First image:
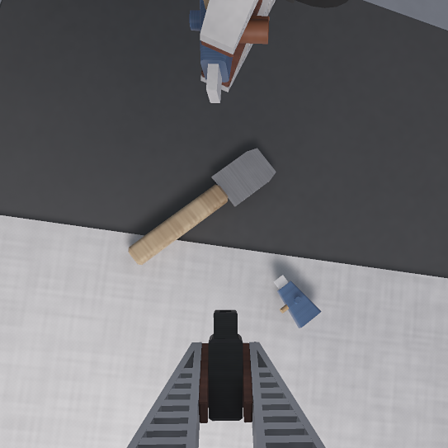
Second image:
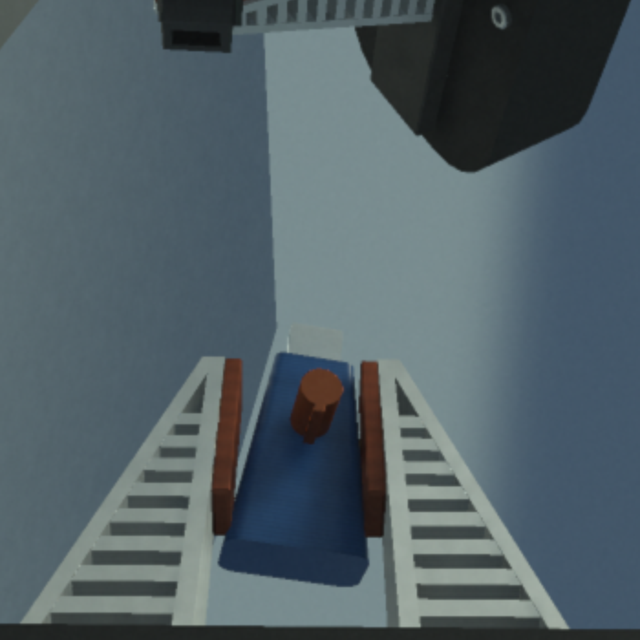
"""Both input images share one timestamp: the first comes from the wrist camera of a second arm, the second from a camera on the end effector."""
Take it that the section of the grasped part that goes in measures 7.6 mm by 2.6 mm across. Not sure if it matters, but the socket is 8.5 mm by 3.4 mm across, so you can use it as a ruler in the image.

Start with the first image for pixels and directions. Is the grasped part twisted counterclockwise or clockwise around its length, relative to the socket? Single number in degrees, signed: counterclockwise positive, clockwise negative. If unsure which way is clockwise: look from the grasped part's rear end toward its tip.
-6
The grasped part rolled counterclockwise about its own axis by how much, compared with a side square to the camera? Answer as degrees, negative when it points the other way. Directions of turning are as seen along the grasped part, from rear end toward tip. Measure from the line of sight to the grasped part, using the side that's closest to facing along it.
-9
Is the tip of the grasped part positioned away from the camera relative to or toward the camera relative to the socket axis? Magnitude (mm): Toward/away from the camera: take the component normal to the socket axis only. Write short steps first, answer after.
The first image: tip at (213,96), socket at (225,311)
The second image: tip at (316,331), socket at (196,38)
Let g be the gap along the axis, d the offset away from the first image's camera, and s the offset to the right in the first image
s ≈ -3.1 mm
In the first image it looks 54.1 mm out along the axis: 1.0 g + 0.07 d = 54.1
In the second image it looks 21.5 mm across the axis (right is positive): -0.99 d - 0.11 s = 21.5
Solving: g = 55.6 mm, d = -21.4 mm
=> Toward, 21.4 mm
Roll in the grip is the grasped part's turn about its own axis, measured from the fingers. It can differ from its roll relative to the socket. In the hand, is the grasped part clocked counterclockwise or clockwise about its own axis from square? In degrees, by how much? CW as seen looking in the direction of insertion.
Clockwise, 9°
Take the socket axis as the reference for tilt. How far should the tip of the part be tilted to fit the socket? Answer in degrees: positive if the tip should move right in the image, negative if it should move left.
+4°
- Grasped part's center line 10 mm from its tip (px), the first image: (216,58)
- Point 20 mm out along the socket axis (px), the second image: (187,126)
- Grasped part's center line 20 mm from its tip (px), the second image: (303,452)
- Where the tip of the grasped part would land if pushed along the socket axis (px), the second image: (318,56)
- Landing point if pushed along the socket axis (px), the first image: (214,317)
